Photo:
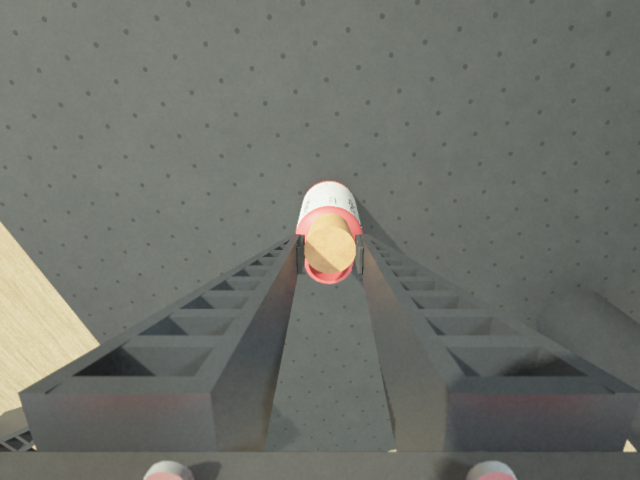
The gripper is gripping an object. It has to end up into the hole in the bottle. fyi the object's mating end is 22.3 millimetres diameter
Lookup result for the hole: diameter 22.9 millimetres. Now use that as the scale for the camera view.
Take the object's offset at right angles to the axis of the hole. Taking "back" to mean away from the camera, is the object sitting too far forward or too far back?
too far forward

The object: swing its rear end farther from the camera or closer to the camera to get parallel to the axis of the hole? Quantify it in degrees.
0°
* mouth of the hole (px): [329, 263]
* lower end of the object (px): [330, 231]
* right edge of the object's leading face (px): [349, 231]
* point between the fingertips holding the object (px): [330, 246]
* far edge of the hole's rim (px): [328, 281]
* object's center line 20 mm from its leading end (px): [330, 247]
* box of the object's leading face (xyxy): [310, 213, 349, 249]
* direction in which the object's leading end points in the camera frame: [0.00, -0.42, 0.91]
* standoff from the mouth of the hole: 3 mm
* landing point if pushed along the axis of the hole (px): [330, 229]
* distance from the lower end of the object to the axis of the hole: 20 mm
